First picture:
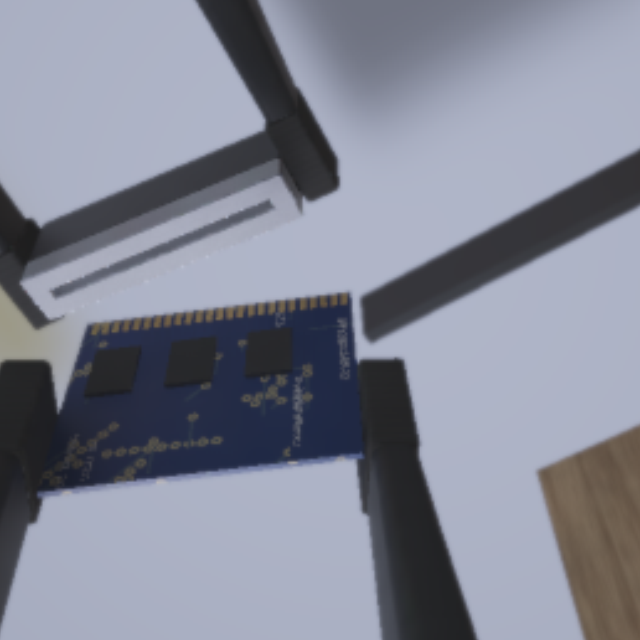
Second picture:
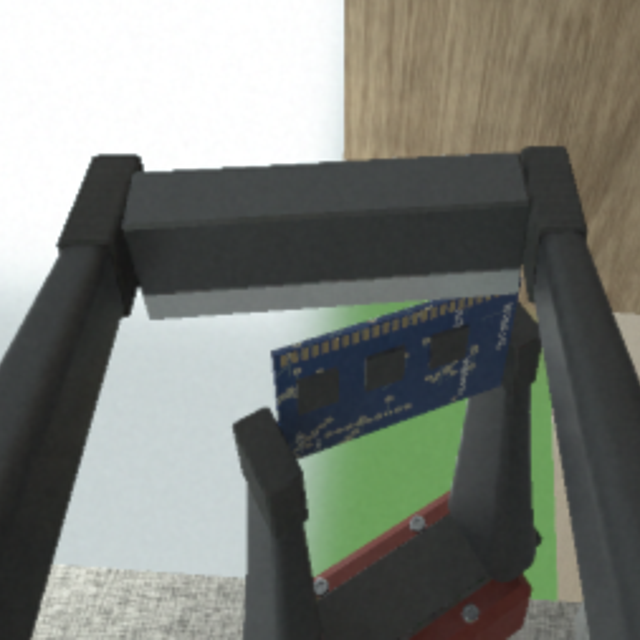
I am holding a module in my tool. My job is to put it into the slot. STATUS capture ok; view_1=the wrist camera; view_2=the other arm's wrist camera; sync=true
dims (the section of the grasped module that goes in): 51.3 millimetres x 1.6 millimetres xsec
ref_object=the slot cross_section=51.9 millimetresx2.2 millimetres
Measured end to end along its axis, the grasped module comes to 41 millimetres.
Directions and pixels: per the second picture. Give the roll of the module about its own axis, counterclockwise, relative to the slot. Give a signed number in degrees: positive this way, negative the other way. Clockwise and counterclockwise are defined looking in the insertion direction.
-16.6

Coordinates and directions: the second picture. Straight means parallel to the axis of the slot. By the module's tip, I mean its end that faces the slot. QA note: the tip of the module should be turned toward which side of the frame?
Left

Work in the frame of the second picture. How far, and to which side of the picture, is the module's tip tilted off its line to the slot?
1.8° to the right

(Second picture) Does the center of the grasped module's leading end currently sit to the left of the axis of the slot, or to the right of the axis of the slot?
Right

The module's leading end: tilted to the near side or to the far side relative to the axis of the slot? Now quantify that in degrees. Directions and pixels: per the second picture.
Far side, 0.2°

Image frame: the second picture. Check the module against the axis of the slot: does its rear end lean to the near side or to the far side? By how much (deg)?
Near side, 0.2°

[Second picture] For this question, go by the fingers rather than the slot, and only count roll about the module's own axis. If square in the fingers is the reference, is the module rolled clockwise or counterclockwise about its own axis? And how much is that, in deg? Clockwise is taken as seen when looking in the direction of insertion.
Counterclockwise, 10.1°

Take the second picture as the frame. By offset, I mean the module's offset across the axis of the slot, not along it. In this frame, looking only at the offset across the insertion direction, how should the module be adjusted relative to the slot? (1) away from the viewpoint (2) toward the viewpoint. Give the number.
2

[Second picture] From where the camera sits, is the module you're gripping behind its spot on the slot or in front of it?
Behind
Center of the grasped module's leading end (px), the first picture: x=219, y=310
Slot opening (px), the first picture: x=160, y=250
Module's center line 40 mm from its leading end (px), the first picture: x=200, y=468
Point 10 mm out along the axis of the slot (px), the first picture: x=155, y=277
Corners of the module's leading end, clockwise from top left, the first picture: x=90, y=322, x=347, y=291, x=348, y=297, x=92, y=329
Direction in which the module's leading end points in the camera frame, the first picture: [-0.07, -0.55, 0.83]
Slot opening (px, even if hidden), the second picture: x=338, y=278
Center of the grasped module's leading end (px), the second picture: x=402, y=312
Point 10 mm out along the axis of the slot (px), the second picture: x=340, y=312
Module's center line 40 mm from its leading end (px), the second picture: x=395, y=417
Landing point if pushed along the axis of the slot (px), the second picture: x=403, y=245
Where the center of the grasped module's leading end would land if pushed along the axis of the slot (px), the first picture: x=224, y=251
